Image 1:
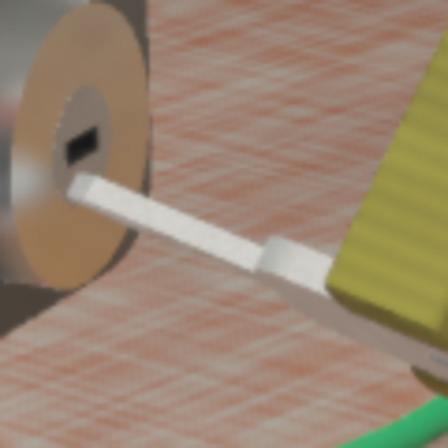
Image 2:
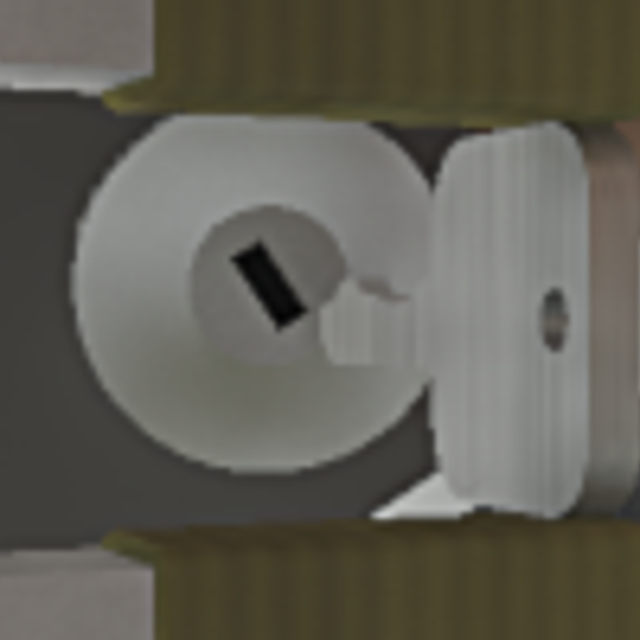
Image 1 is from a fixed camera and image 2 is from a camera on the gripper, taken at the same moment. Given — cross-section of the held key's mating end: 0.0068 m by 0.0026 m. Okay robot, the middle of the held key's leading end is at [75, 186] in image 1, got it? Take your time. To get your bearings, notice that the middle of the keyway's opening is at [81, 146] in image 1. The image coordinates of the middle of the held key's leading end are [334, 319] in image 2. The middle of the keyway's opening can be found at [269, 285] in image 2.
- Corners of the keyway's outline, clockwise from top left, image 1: [65, 142], [97, 124], [98, 150], [66, 168]
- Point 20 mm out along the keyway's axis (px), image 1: [252, 169]
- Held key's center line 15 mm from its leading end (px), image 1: [198, 238]
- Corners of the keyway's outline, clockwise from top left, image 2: [230, 258], [260, 238], [309, 312], [278, 331]
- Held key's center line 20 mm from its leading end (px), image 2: [429, 319]
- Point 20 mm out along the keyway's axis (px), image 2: [295, 311]
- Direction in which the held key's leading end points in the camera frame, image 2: [-0.47, 0.00, 0.88]
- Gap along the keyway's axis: 1.9 mm
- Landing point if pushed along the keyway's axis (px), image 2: [331, 317]
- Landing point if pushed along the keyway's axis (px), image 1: [60, 184]
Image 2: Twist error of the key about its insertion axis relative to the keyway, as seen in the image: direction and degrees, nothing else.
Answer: clockwise 34°
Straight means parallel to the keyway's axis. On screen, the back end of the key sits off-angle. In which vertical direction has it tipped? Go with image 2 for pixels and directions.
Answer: Up
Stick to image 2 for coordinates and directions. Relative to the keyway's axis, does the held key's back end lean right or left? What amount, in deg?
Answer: 13° right
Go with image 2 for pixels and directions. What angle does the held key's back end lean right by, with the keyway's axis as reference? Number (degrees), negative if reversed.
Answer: 13
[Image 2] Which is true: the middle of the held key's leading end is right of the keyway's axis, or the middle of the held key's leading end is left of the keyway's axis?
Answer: Right
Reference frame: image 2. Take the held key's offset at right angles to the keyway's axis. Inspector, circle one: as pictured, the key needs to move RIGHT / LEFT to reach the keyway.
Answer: Left
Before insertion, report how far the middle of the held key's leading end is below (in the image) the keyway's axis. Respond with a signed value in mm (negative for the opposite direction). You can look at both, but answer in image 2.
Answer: 2.7
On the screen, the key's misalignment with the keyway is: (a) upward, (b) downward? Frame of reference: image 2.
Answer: (b) downward
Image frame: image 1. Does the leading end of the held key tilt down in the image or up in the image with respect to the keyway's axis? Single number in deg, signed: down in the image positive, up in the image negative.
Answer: -14
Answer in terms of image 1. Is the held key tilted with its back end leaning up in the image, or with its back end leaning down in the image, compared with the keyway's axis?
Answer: Down
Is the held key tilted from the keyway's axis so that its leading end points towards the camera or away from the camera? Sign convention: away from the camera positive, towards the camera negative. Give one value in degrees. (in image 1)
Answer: -3
